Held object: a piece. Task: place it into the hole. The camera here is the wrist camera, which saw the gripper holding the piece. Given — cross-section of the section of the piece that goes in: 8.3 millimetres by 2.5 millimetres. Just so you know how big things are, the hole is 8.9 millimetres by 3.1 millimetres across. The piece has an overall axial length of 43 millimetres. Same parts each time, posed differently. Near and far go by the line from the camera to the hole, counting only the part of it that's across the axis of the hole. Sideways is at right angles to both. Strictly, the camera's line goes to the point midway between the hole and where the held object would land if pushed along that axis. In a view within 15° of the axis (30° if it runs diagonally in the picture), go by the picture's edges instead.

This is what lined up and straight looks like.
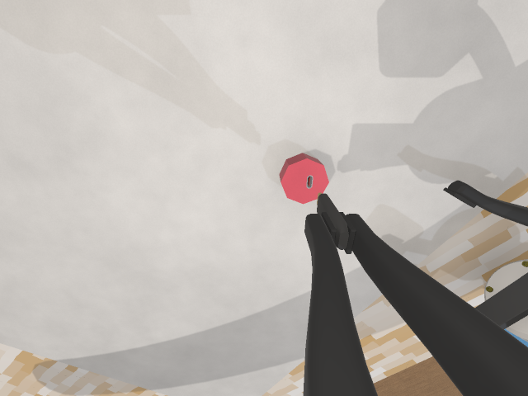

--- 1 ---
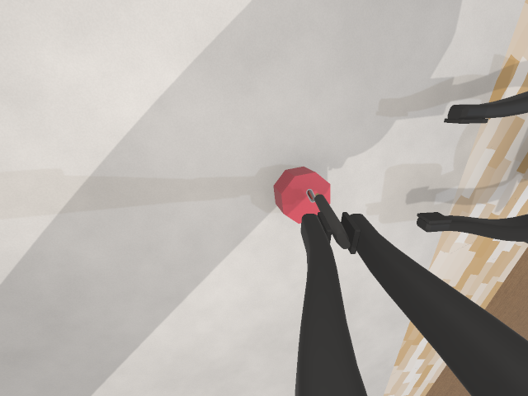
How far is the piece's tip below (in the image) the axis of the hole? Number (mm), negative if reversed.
-1.4

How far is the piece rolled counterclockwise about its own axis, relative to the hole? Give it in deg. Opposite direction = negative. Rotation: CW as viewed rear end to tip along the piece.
1

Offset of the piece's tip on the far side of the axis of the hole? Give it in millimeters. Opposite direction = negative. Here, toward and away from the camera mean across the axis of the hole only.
0.8
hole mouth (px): [311, 195]
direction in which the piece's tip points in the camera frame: [0.00, -0.41, 0.91]
